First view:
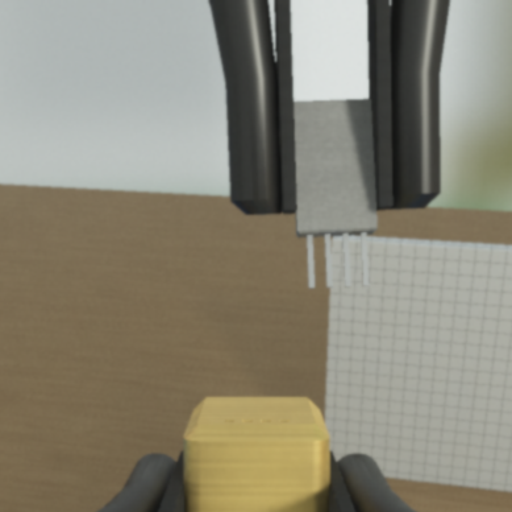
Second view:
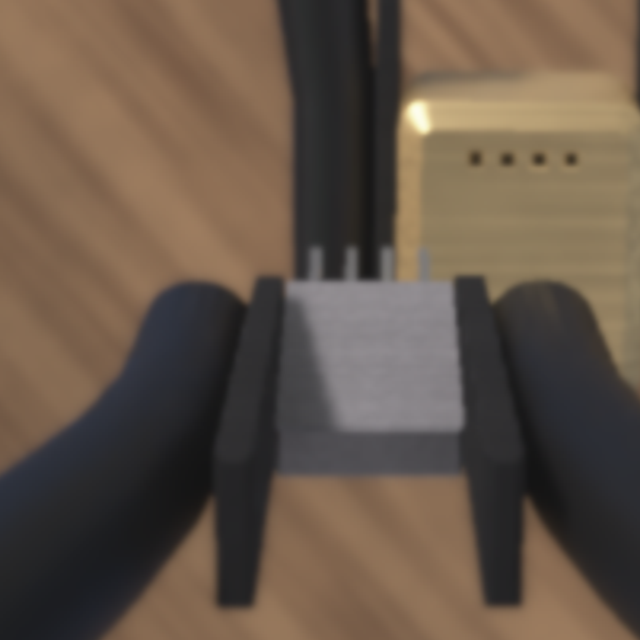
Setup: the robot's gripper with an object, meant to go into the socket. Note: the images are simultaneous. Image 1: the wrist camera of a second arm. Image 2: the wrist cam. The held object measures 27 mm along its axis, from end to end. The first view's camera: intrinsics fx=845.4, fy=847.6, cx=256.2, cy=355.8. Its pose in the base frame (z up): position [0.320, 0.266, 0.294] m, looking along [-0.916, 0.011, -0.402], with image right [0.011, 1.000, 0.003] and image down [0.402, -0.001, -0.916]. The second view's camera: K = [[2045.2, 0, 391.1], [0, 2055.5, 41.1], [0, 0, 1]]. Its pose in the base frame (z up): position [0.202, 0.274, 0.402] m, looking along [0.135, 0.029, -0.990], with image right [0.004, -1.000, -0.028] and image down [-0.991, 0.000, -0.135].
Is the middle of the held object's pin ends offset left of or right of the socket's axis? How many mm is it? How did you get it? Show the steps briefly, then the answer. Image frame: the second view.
Leading end at x=369, y=252, socket at x=523, y=160
Gap along the axis ≈ 18.5 mm
Pushed straight in, it lands at x=378, y=194
Its miss has a component of 144.8 px left
Scale that way ≈ 12.48 px/mm
Offset = 144.8 / 12.48 = 11.6 mm
=> Left, 11.6 mm
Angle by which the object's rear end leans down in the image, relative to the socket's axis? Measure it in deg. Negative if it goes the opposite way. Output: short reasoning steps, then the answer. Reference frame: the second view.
Leading end at x=369, y=252
20 mm back along its center line: x=369, y=397
If it were straight, that would be at x=357, y=334
The difference has a component of 65.0 px down in the image
At about 15.65 px/mm, that's 65.0 / 15.65 = 4.2 mm
Its rear end leans asin(4.2 / 20) = 12° that way, so its leading end points up in the image
=> 12
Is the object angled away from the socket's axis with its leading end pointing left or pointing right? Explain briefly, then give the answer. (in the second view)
Leading end at x=369, y=252
20 mm back along its center line: x=369, y=397
If it were straight, that would be at x=357, y=334
The difference has a component of 12.0 px right
At about 16.12 px/mm, that's 12.0 / 16.12 = 0.7 mm
Its rear end leans asin(0.7 / 20) = 2° that way, so its leading end points left
=> Left
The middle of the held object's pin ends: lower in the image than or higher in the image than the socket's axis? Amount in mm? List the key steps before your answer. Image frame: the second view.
Leading end at x=369, y=252, socket at x=523, y=160
Gap along the axis ≈ 18.5 mm
Pushed straight in, it lands at x=378, y=194
Its miss has a component of 35.5 px down in the image
Scale that way ≈ 12.27 px/mm
Offset = 35.5 / 12.27 = 2.9 mm
=> Lower, 2.9 mm
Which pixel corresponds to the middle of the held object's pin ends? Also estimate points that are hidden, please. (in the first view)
x=338, y=287
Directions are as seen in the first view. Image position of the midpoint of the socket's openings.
x=256, y=420
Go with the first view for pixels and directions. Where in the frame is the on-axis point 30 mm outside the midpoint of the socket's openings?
x=256, y=203
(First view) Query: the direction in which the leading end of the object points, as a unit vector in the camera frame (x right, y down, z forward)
[0.04, 1.00, -0.08]
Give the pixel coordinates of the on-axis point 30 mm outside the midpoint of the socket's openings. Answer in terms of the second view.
x=540, y=254
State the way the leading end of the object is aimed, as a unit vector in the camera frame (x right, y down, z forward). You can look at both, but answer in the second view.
[-0.01, -0.35, 0.94]
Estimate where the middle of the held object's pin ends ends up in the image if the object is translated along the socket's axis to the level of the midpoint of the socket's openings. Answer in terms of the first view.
x=337, y=416
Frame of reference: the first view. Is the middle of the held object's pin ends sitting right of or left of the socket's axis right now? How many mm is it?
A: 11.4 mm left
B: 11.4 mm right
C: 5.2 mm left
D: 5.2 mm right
B
